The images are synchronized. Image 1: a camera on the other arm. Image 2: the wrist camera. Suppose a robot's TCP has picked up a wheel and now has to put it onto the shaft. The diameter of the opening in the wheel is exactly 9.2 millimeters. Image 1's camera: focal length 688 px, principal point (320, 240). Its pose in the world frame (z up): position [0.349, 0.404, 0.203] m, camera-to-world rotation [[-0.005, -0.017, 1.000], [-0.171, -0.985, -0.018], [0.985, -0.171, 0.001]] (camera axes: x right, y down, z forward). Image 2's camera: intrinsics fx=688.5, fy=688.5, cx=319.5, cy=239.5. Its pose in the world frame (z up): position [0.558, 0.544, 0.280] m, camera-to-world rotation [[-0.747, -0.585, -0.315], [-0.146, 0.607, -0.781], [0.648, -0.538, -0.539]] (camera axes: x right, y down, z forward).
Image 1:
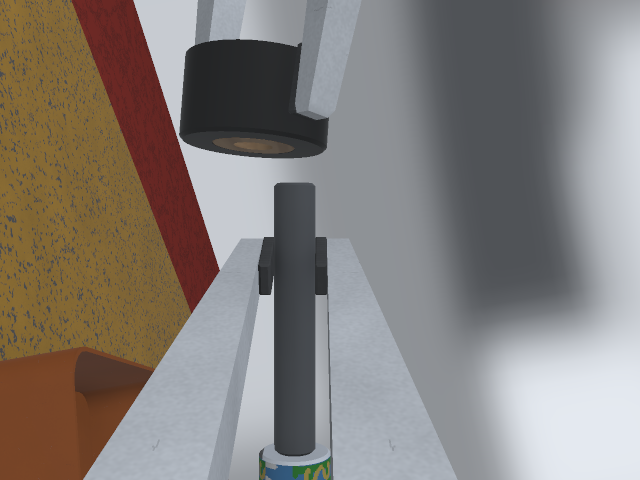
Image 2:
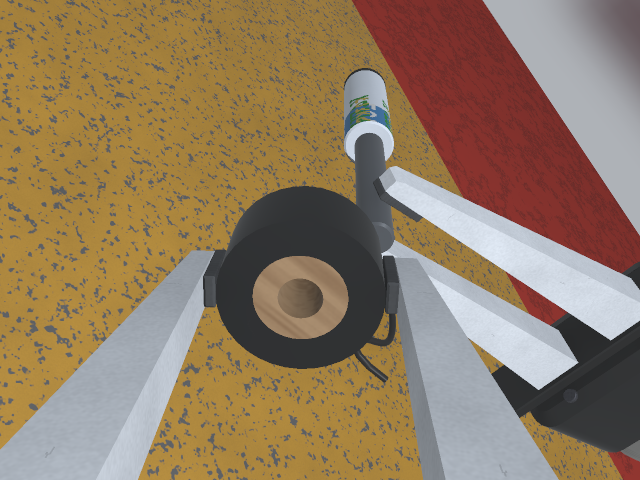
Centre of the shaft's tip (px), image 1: (294, 183)
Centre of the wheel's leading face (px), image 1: (253, 146)
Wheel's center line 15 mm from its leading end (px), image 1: (258, 82)
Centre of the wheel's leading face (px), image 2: (305, 255)
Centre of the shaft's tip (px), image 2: (375, 239)
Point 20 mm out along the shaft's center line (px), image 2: (379, 287)
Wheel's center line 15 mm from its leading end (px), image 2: (301, 288)
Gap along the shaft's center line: 9.5 mm
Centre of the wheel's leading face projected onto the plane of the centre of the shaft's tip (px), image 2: (307, 234)
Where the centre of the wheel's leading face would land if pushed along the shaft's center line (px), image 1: (253, 186)

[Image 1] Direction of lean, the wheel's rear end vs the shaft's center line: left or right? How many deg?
Right, 4.1°

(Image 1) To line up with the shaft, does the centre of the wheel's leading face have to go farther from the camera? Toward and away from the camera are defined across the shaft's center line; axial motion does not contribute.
No

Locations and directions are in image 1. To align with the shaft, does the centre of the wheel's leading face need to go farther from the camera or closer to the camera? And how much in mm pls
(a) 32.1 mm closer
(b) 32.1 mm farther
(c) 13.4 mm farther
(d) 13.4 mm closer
d

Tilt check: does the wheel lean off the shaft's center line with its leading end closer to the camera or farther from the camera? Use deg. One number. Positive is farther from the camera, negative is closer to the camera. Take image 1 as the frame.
-3.3
